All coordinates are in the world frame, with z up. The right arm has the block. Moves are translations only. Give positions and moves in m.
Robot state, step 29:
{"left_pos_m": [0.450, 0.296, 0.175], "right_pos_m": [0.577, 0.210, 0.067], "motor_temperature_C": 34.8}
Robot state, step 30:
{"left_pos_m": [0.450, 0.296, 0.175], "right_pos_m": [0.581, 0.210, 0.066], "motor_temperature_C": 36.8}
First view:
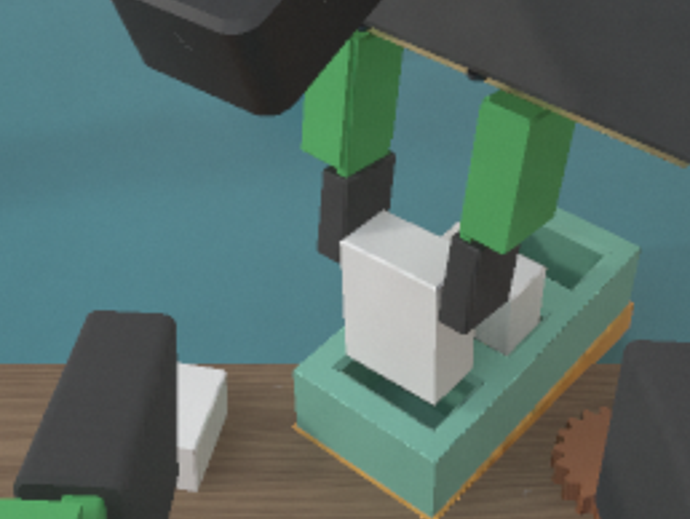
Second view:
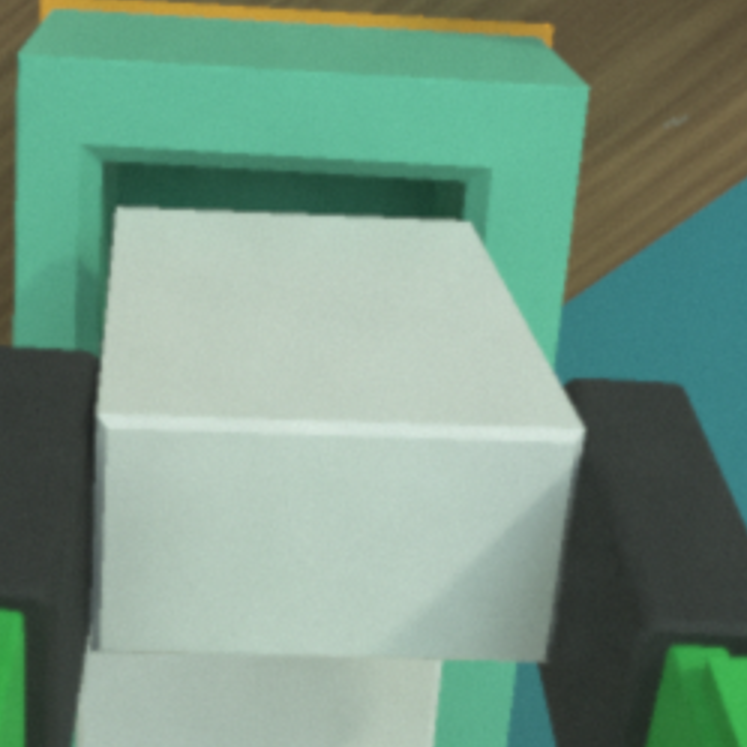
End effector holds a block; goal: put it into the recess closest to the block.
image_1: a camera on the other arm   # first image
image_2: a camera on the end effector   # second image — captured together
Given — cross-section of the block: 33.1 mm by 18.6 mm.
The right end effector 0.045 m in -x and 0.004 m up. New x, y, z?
[0.536, 0.210, 0.070]
